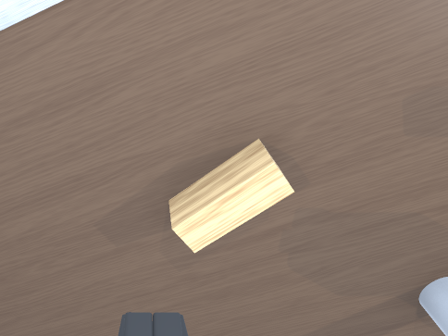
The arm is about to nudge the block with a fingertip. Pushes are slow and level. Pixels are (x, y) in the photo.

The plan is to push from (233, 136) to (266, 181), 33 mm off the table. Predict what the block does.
It slides, and turns clockwise by about 30° (seen from above).

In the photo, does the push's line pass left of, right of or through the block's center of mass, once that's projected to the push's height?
Right of it

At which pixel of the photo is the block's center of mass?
(226, 196)

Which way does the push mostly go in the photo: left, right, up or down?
down
